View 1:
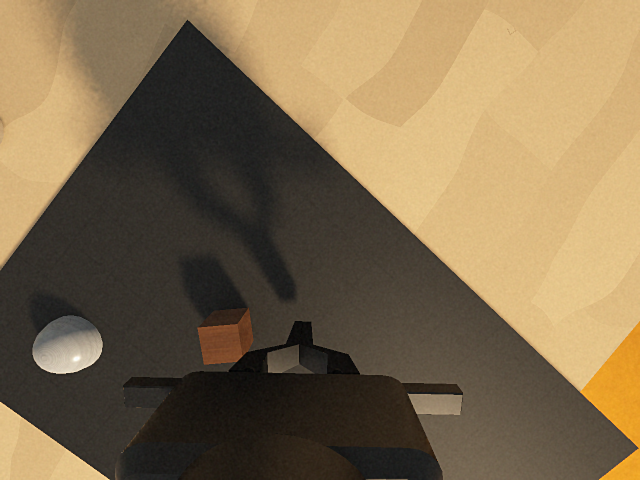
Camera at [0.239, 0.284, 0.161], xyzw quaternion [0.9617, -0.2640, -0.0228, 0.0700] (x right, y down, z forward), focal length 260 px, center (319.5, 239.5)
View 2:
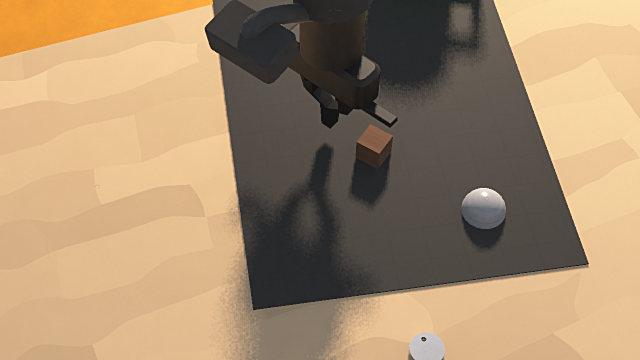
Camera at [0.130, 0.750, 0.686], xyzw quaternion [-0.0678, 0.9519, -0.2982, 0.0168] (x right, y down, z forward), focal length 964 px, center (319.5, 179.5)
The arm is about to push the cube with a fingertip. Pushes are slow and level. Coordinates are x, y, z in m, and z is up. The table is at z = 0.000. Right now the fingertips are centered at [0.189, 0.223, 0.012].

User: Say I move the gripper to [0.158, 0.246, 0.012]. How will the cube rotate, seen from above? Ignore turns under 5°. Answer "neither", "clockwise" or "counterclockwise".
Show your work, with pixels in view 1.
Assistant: The push goes from [302, 329] to [239, 323].
In view 1, it goes mostly left.
The center of mass is at [227, 334].
The push's line passes above the center of mass.
Pushing left, above the center of mass, turns it counterclockwise.
Answer: counterclockwise

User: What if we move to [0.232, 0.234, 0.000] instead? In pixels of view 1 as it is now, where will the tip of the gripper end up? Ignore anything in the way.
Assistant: [352, 275]

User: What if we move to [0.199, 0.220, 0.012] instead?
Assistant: [319, 326]
